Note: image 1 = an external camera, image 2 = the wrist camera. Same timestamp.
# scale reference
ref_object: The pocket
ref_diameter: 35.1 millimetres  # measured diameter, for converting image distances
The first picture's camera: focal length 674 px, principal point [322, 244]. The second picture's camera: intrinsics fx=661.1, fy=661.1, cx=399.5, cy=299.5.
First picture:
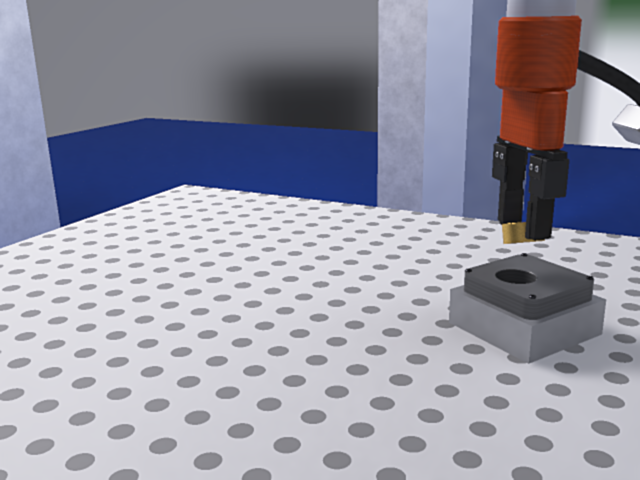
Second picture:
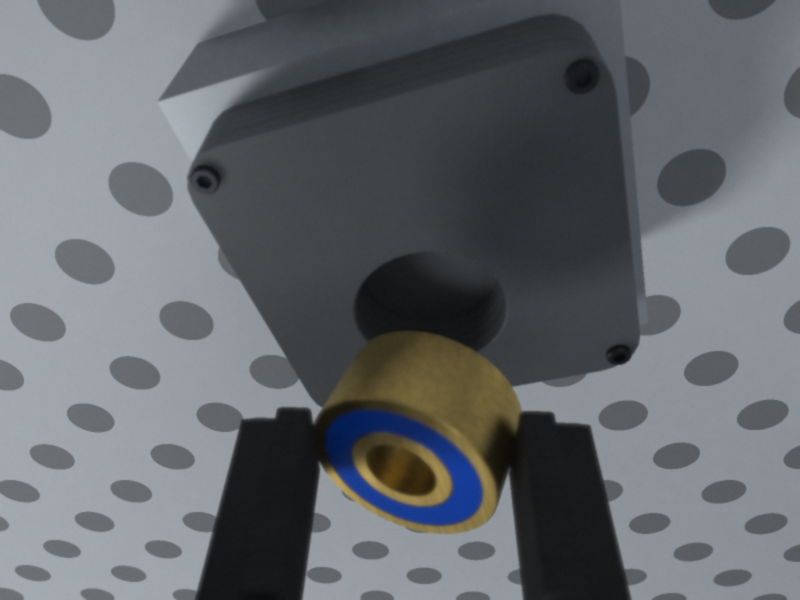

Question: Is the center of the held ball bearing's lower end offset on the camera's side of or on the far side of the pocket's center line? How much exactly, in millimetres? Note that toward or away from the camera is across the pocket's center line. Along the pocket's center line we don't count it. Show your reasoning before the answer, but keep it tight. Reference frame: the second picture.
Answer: The second picture: leading end at [433, 401], pocket at [430, 313]
The first picture: leading end at [523, 242], pocket at [516, 276]
Let g be the gap along the axis, d the offset away from the second picture's camera, and s the offset to the right in the second picture
s ≈ 0.4 mm
In the second picture it looks 17.0 mm out along the axis: 0.68 g + 0.74 d = 17.0
In the first picture it looks 29.5 mm out along the axis: 0.93 g - 0.2 d - 0.3 s = 29.5
Solving: g = 30.7 mm, d = -5.3 mm
So: 5.3 mm to the camera's side
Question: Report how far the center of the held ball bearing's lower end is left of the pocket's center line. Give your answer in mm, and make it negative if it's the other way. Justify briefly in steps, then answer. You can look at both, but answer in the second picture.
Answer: Leading end at [433, 401], pocket at [430, 313]
Gap along the axis ≈ 30.6 mm
Pushed straight in, it lands at [431, 296]
Its miss has a component of 1.6 px right
Scale that way ≈ 4.37 px/mm
Offset = 1.6 / 4.37 = 0.4 mm
So: -0.4
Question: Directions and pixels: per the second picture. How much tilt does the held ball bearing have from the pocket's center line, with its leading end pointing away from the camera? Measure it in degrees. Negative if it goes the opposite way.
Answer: 3
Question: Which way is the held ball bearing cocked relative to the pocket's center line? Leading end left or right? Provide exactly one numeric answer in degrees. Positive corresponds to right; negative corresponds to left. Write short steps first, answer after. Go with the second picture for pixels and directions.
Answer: Leading end at [433, 401]
10 mm back along its center line: [415, 440]
If it were straight, that would be at [434, 444]
The difference has a component of 18.8 px left
At about 5.53 px/mm, that's 18.8 / 5.53 = 3.4 mm
Its back end leans asin(3.4 / 10) = 20° that way, so its leading end points right
So: 20
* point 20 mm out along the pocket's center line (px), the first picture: [517, 254]
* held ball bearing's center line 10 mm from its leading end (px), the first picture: [522, 231]
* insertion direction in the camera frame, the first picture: [0.02, 0.95, 0.32]
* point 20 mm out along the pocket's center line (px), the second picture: [431, 377]
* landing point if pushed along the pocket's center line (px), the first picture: [521, 275]
